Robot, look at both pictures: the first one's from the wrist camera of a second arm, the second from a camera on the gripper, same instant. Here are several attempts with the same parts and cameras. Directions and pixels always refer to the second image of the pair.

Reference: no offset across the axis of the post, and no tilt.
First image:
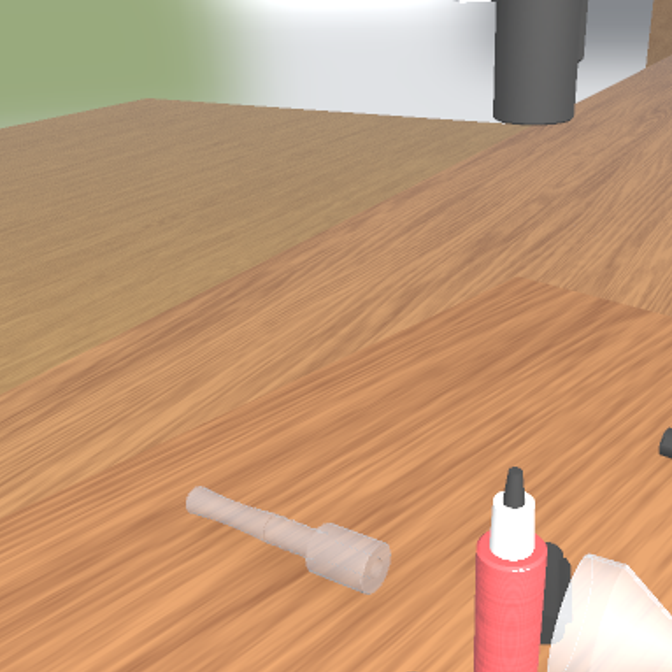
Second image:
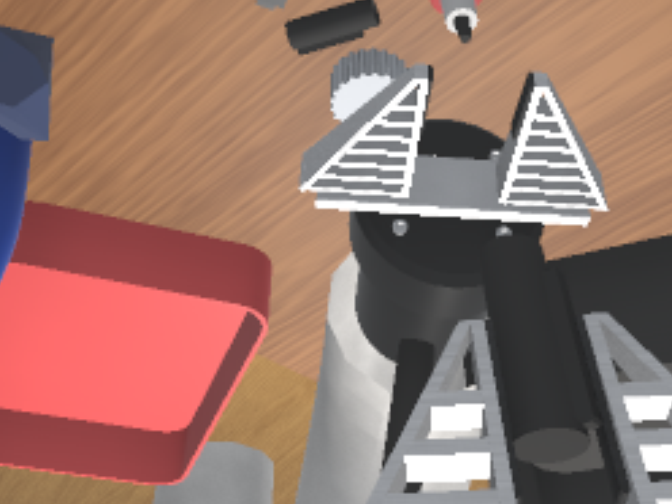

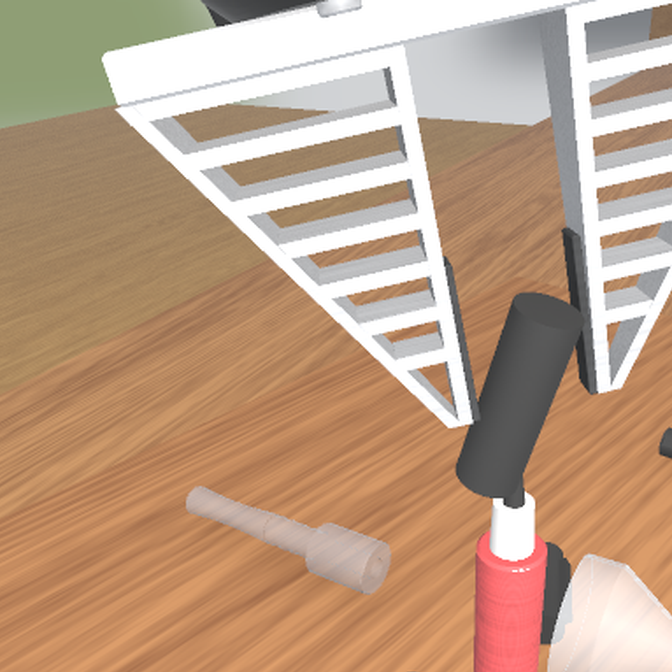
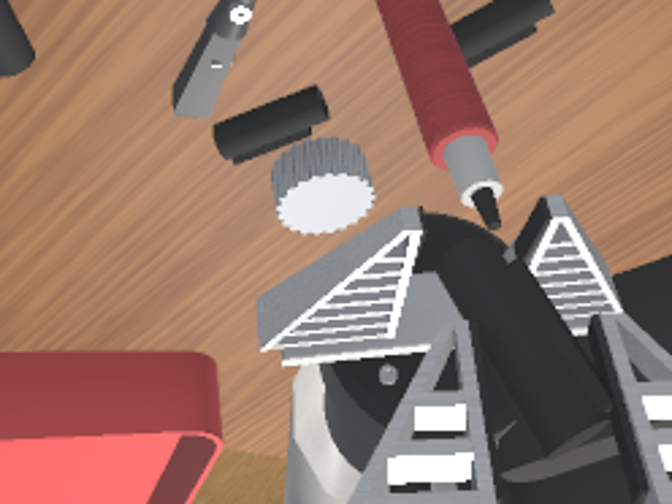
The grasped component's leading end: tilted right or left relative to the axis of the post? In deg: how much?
left, 12°
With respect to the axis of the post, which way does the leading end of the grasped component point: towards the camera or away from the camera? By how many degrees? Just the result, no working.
towards, 10°

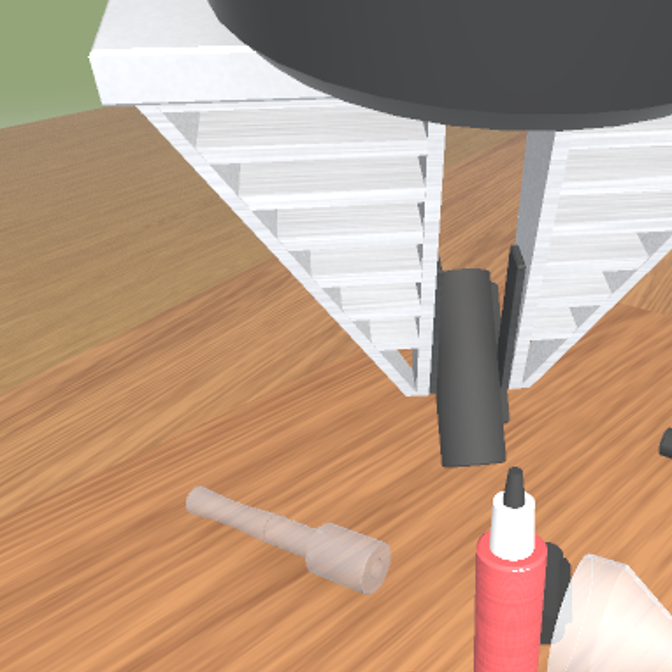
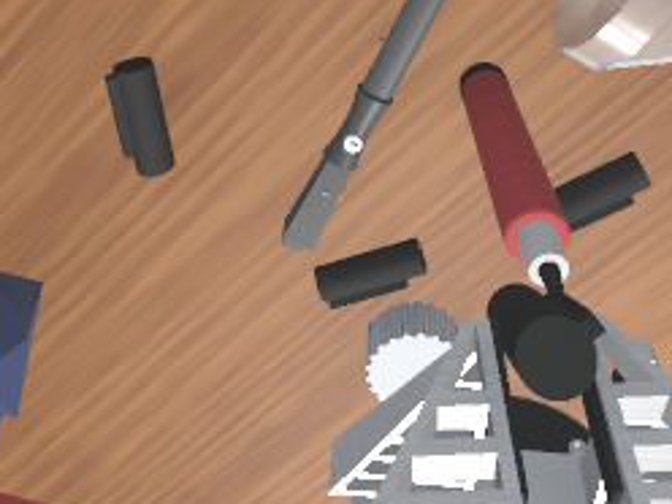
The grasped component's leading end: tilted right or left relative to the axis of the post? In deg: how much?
left, 7°
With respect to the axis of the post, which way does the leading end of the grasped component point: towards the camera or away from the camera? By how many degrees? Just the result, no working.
away, 31°
